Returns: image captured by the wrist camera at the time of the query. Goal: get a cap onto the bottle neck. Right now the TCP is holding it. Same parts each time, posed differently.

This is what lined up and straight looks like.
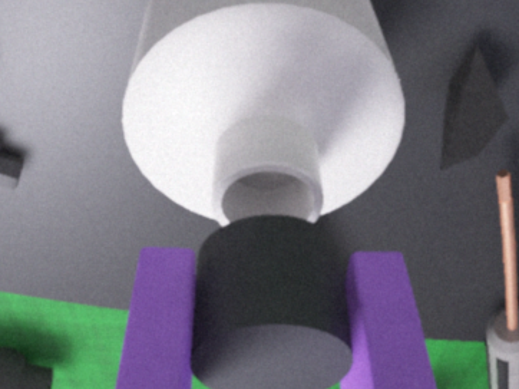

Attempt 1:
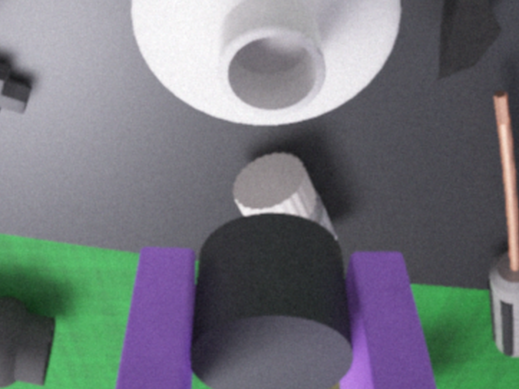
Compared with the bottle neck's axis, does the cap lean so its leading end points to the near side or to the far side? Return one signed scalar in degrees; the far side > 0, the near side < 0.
+3

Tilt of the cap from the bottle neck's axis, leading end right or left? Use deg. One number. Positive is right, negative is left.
+1

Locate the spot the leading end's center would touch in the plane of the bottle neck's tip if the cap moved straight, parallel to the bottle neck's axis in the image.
(265,137)

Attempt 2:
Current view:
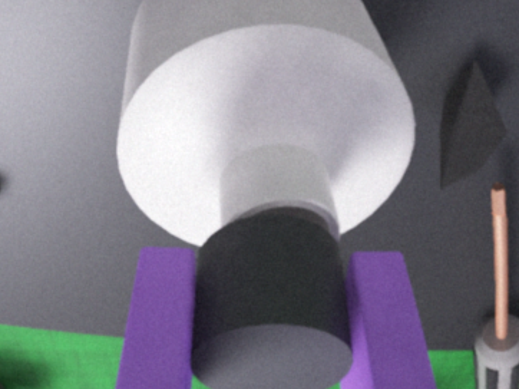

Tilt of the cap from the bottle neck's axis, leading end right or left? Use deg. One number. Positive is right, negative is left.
+4

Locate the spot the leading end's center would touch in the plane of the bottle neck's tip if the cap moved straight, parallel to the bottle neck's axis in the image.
(267,244)

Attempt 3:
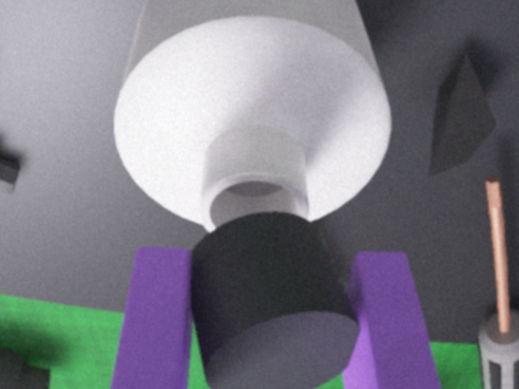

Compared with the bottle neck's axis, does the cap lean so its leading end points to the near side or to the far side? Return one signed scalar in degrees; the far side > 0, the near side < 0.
+3

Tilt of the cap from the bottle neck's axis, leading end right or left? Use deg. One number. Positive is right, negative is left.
-13

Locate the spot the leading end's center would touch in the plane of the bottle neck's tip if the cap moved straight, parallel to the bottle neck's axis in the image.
(254,202)

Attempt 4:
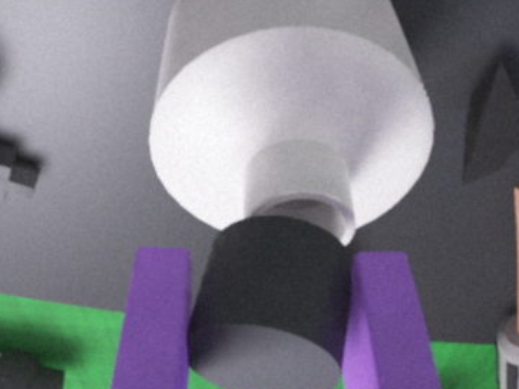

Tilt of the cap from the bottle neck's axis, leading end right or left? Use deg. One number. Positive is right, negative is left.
+11

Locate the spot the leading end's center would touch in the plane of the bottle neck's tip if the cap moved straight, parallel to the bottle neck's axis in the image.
(280,219)

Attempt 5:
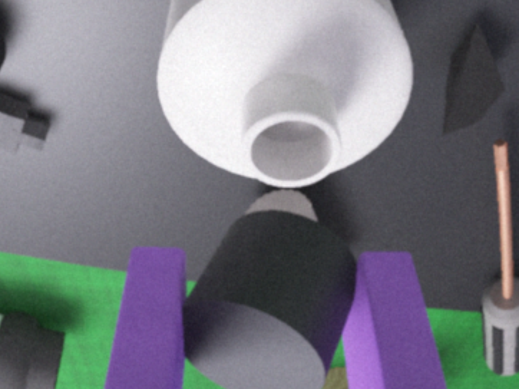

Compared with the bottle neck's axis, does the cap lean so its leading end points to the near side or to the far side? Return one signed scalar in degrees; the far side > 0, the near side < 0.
+8

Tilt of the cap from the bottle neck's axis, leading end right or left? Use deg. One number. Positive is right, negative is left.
+20

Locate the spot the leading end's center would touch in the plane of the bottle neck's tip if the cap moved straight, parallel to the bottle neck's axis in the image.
(283,146)

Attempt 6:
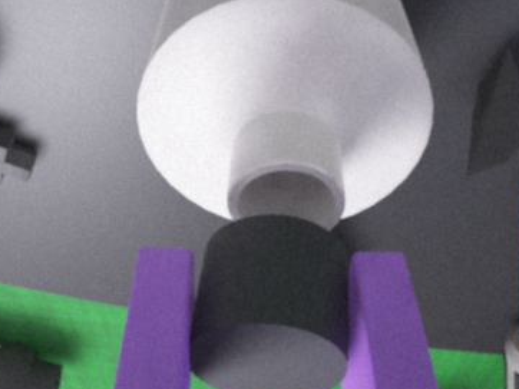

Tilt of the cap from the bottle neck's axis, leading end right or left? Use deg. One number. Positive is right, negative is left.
+3

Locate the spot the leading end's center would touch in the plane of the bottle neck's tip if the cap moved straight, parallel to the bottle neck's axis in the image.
(276,223)

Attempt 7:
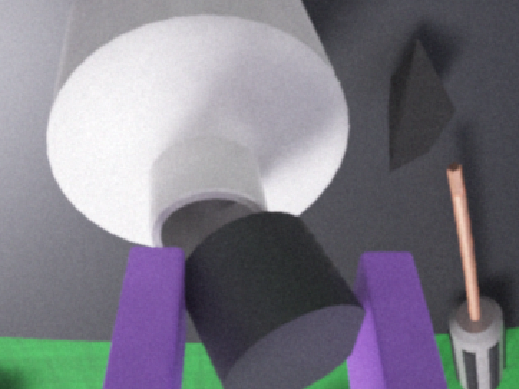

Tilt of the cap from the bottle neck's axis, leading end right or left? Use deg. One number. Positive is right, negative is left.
-17

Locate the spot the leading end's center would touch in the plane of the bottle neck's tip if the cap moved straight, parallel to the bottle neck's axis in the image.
(241,241)
